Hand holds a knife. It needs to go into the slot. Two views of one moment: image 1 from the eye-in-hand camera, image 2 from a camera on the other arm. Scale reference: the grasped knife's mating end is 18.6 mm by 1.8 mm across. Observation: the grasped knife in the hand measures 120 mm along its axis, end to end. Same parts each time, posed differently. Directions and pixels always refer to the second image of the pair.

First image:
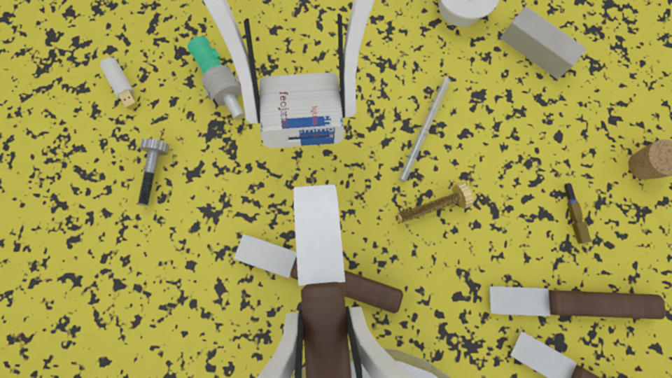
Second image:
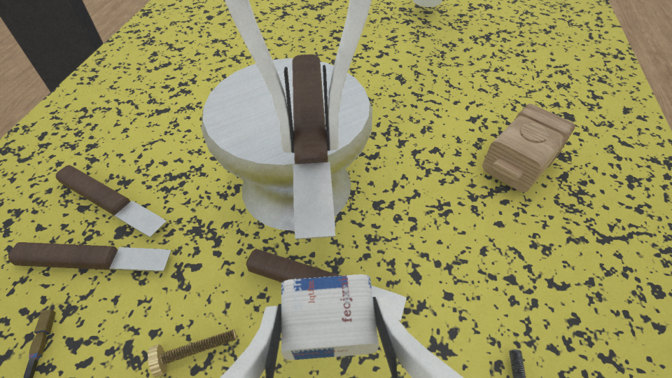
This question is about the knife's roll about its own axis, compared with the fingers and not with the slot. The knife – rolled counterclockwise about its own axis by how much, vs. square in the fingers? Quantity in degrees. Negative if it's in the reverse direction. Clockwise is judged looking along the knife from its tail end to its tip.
0
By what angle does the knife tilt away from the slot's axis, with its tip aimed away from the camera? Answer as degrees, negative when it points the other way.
0
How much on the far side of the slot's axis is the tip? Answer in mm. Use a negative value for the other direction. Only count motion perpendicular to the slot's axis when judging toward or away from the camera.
0.0
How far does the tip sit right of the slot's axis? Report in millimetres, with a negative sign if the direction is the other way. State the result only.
0.0
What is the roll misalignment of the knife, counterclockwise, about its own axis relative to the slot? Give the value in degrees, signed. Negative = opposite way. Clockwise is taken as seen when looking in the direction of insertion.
0
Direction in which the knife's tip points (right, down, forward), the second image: [0.07, 0.83, -0.55]

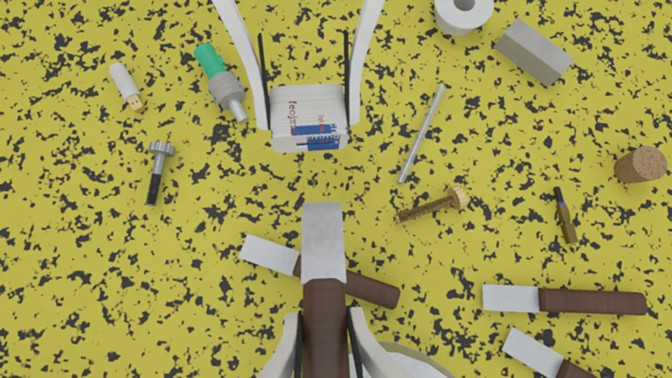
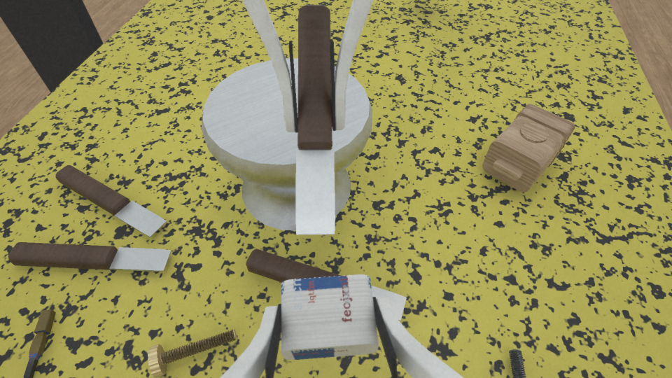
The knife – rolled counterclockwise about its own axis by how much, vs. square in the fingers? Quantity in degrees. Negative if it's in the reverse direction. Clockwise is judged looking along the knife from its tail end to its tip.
0
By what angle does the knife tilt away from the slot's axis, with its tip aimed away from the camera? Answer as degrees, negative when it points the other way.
20
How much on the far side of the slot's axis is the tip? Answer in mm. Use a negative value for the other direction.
6.2
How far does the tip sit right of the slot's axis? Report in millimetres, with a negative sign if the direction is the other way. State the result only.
0.2
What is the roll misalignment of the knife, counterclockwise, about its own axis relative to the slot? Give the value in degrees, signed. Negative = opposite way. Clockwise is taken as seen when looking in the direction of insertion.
1
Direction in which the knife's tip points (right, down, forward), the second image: [0.02, 0.97, -0.23]

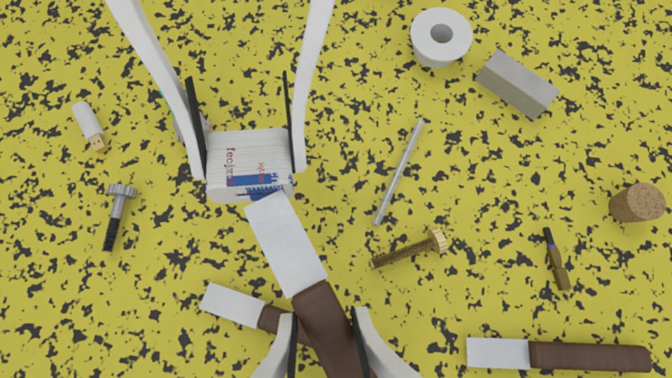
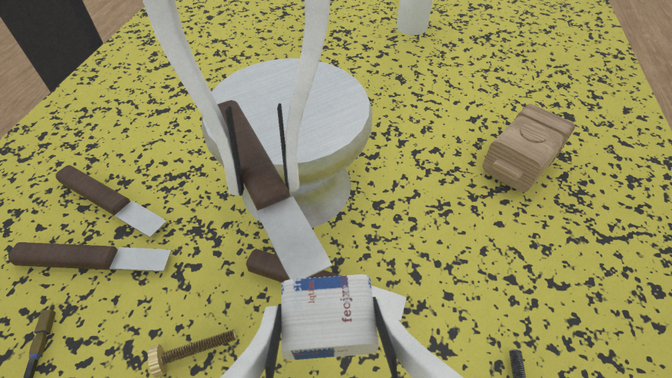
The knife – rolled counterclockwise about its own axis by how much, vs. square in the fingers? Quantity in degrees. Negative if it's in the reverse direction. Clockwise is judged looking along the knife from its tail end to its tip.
-1
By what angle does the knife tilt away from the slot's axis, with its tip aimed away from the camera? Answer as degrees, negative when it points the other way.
-7
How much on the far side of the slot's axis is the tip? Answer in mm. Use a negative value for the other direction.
-4.4
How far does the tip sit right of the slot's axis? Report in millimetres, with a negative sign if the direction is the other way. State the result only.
-1.8
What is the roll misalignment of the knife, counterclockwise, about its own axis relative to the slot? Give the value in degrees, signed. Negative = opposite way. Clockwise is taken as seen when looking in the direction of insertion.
0
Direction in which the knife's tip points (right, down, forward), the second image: [0.46, 0.68, -0.57]

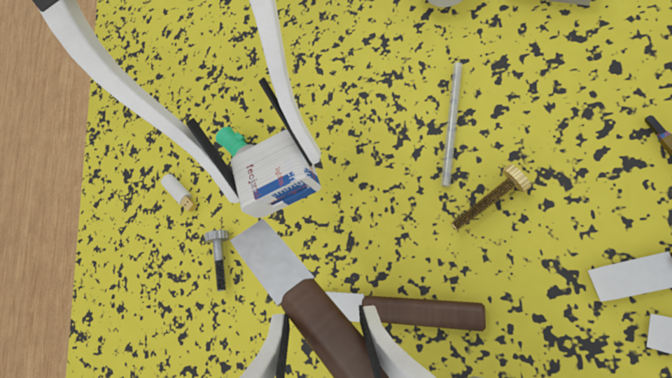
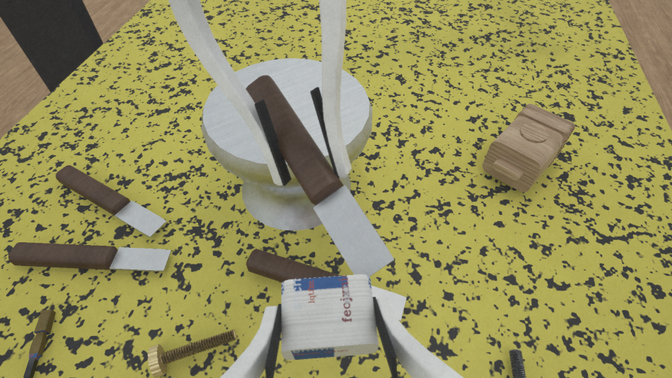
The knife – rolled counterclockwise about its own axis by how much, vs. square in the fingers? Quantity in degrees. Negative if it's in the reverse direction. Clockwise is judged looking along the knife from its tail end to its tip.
8
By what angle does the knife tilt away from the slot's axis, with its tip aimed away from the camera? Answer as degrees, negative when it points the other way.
7
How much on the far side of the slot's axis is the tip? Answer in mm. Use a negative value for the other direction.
2.5
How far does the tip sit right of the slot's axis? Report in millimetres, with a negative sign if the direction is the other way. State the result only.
25.6
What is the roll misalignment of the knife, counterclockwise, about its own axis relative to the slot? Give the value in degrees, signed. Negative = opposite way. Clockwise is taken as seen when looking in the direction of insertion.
-23
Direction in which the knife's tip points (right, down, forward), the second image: [0.50, 0.77, -0.40]
